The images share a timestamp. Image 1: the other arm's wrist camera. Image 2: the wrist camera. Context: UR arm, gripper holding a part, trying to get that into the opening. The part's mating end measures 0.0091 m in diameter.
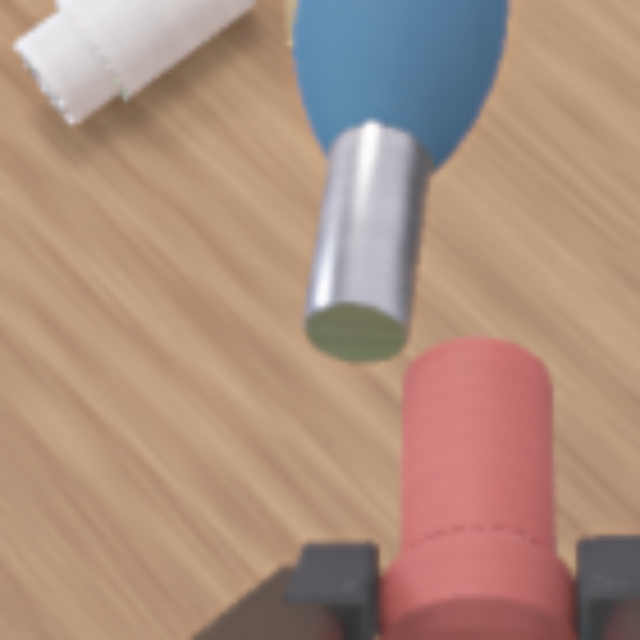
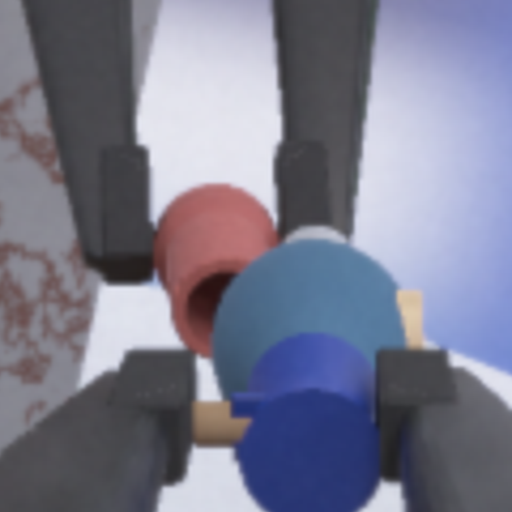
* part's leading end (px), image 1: (355, 333)
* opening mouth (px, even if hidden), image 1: (477, 382)
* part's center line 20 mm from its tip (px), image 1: (381, 152)
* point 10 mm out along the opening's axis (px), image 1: (476, 295)
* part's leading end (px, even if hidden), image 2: (315, 264)
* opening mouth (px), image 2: (226, 310)
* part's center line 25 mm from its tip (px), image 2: (314, 317)
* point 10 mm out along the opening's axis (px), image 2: (231, 338)
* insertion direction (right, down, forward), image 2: [-0.08, -0.28, 0.96]
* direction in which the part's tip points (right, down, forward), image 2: [0.02, -0.21, 0.98]
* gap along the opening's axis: 1.1 mm
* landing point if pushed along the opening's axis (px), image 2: (314, 262)
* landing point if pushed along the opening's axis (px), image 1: (355, 343)
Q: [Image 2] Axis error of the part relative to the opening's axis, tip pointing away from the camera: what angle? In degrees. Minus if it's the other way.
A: 5
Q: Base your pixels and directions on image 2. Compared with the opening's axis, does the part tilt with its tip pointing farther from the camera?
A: yes
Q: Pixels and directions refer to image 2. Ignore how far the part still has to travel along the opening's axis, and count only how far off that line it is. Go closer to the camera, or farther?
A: Farther.
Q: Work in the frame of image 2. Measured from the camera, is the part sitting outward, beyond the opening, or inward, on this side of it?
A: Inward
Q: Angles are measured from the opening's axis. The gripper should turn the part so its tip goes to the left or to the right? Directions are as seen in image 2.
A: So the tip goes to the left.
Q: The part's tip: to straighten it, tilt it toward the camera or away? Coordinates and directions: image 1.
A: Toward, by 5°.
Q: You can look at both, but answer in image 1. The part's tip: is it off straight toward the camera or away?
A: Away, by 5°.
